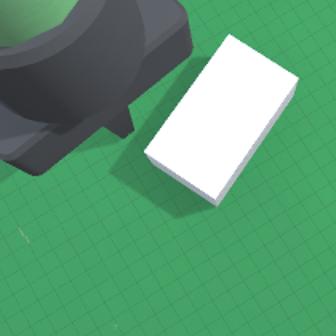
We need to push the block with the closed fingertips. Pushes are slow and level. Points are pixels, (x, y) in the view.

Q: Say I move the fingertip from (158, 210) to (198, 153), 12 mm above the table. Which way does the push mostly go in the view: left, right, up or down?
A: up

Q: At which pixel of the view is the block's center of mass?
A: (222, 122)

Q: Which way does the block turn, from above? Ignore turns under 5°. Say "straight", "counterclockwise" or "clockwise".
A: straight
